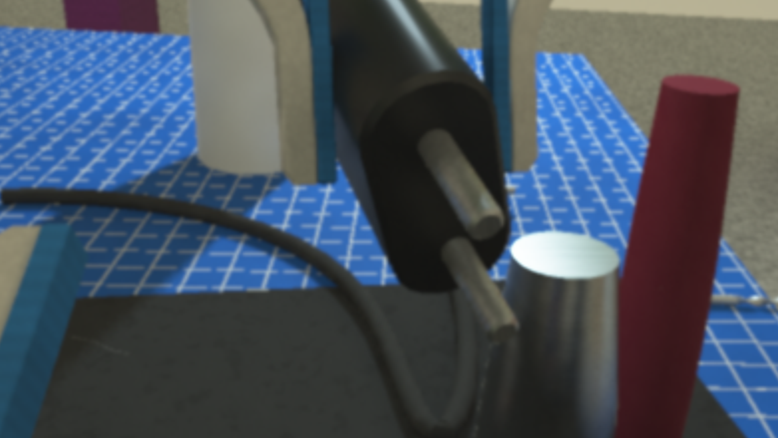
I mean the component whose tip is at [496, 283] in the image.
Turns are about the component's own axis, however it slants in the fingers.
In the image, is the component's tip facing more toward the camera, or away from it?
toward
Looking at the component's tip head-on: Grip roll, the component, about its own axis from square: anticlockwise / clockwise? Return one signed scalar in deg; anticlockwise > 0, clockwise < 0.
18
